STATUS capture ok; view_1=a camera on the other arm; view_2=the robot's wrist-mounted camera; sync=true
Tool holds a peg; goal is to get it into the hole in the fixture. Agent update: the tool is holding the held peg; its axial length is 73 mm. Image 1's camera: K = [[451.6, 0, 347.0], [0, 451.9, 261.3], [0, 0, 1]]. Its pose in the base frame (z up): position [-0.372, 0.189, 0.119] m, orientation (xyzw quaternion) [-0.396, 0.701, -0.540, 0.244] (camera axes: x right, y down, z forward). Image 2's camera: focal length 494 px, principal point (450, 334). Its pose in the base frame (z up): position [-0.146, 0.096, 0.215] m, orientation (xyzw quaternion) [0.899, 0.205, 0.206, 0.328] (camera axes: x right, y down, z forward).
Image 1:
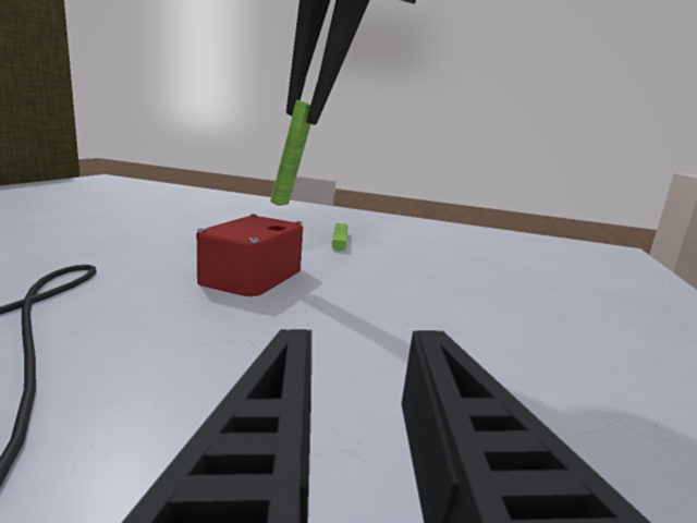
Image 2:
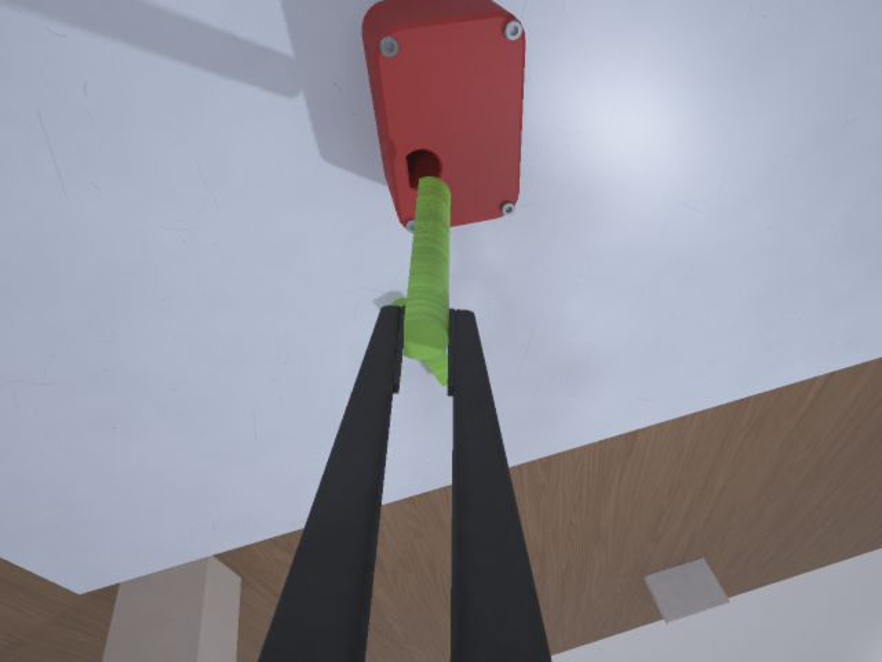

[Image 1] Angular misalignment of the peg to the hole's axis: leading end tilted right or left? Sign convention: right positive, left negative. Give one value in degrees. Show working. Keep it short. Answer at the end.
Leading end at (279, 203)
50 mm back along its center line: (297, 136)
If it were straight, that would be at (282, 132)
The difference has a component of 15.1 px right
At about 1.44 px/mm, that's 15.1 / 1.44 = 10.5 mm
Its back end leans asin(10.5 / 50) = 12° that way, so its leading end points left
=> -12

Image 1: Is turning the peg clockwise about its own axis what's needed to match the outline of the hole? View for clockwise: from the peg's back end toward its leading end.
no

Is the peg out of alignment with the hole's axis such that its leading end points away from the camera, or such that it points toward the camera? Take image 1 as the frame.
away

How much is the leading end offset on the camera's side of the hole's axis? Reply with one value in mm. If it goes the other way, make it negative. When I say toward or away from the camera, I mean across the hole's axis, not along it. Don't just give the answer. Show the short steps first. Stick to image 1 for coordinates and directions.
Image 1: leading end at (279, 203), hole at (277, 228)
Image 2: leading end at (430, 195), hole at (420, 170)
Let g be the gap along the axis, d the offset away from image 1's camera, and s the offset to the right in image 1
s ≈ 0.5 mm
In image 1 it looks 18.3 mm out along the axis: 0.97 g + 0.24 d = 18.3
In image 2 it looks 8.9 mm out along the axis: 0.46 g + 0.87 d + 0.18 s = 8.9
Solving: g = 18.8 mm, d = 0.2 mm
=> -0.2

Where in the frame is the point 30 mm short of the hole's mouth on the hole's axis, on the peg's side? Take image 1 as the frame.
(279, 187)

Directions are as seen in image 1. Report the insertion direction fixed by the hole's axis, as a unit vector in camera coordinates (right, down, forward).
[-0.09, 0.95, 0.30]

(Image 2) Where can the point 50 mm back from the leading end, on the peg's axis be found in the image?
(424, 283)

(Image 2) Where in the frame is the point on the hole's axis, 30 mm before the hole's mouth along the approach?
(438, 209)

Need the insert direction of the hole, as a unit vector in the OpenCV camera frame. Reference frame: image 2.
[-0.24, -0.67, 0.70]

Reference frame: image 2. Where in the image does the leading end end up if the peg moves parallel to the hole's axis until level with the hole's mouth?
(420, 171)

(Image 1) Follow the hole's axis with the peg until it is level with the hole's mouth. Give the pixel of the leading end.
(278, 228)

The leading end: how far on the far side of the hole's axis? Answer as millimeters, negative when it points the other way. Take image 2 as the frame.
0.3

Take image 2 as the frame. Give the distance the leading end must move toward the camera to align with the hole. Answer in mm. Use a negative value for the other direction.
0.3
